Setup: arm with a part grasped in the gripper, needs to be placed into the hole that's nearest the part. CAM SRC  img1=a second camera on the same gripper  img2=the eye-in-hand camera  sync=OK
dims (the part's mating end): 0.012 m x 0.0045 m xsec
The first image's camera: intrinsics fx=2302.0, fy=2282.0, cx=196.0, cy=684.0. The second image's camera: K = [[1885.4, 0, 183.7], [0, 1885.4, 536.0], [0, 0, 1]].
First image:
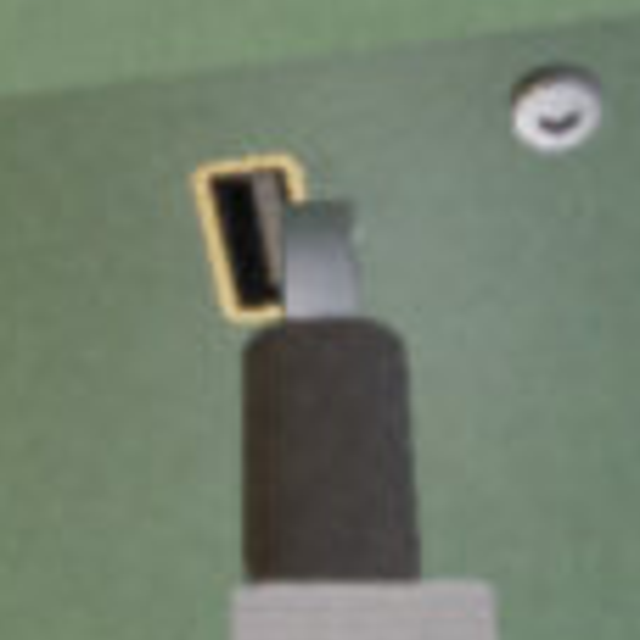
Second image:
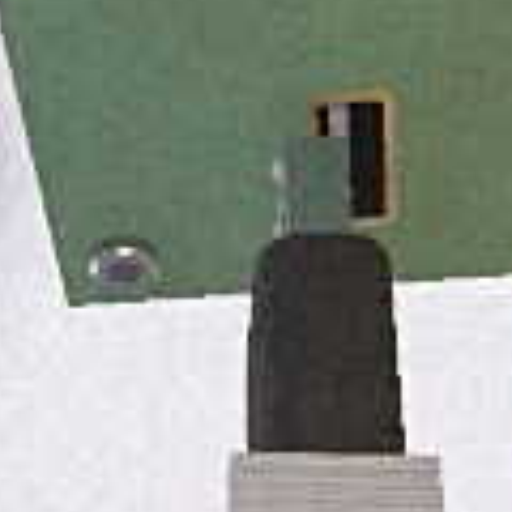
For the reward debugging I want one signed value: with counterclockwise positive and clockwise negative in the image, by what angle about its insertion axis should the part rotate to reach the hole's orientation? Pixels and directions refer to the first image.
8°

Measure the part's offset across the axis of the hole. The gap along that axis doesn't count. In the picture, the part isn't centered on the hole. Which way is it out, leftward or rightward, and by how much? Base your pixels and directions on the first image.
Rightward, 3 mm
